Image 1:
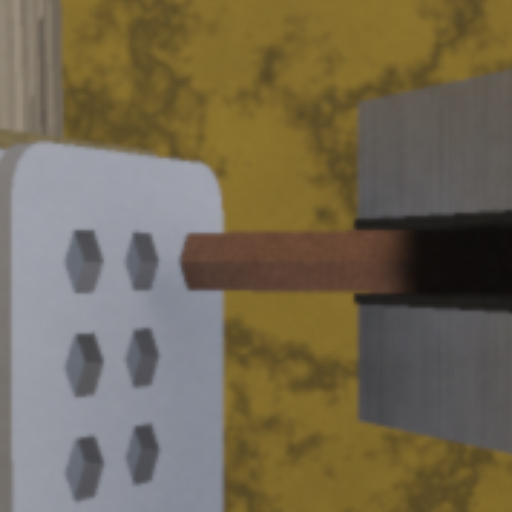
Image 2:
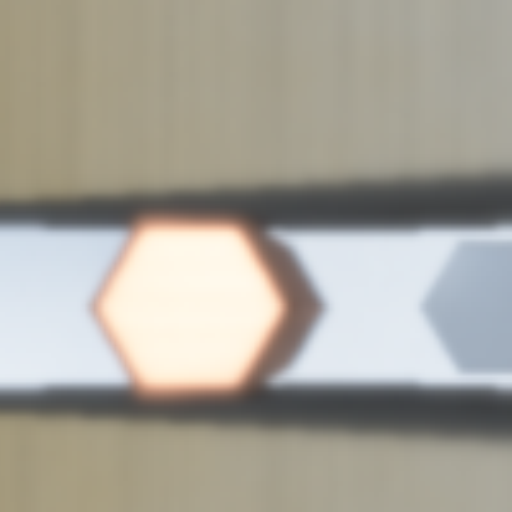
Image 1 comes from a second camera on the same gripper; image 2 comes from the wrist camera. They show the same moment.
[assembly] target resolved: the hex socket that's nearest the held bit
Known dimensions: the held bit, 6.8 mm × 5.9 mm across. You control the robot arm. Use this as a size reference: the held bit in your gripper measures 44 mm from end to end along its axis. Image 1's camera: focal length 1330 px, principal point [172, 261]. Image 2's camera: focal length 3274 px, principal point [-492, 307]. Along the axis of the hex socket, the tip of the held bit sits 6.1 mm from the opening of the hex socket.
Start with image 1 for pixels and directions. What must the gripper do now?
It's lined up and straight, so slide it straight in.
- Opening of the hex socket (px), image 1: [142, 261]
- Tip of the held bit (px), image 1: [192, 261]
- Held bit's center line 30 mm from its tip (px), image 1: [478, 261]
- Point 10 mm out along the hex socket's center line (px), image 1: [226, 261]
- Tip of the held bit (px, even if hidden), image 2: [249, 307]
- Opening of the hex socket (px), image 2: [254, 307]
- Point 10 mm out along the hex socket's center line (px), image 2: [245, 308]
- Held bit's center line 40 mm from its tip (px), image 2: [197, 307]
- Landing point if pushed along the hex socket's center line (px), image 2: [254, 306]
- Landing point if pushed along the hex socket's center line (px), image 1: [142, 261]
